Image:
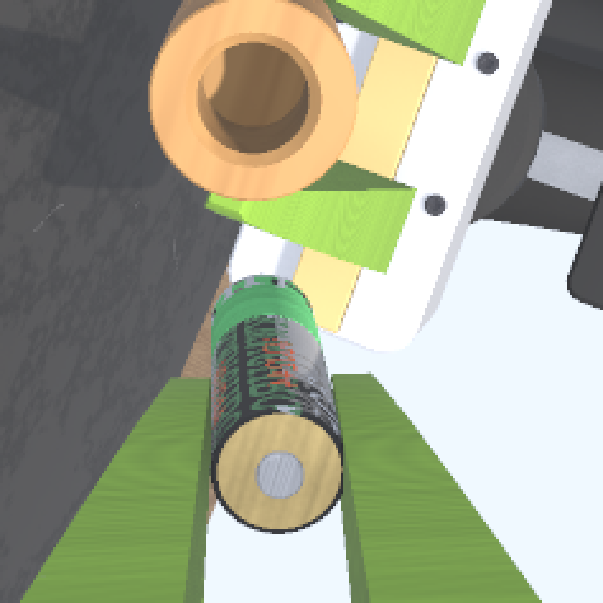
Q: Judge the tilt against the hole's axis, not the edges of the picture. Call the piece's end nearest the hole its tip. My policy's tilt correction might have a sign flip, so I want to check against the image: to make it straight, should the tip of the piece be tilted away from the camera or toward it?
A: The tip should be tilted toward the camera.

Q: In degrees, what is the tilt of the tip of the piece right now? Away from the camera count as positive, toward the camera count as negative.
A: +2°

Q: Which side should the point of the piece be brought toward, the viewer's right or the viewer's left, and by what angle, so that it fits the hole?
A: The viewer's right, 2°

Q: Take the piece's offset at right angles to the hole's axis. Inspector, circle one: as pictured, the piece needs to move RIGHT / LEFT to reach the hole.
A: Left

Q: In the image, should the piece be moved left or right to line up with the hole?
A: Left

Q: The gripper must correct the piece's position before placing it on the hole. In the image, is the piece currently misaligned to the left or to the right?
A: To the right

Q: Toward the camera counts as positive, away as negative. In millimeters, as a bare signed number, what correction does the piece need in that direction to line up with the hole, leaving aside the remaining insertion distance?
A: 30.5

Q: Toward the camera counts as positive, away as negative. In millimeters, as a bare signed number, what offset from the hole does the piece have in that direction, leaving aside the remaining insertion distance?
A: -30.5

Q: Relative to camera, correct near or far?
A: Near
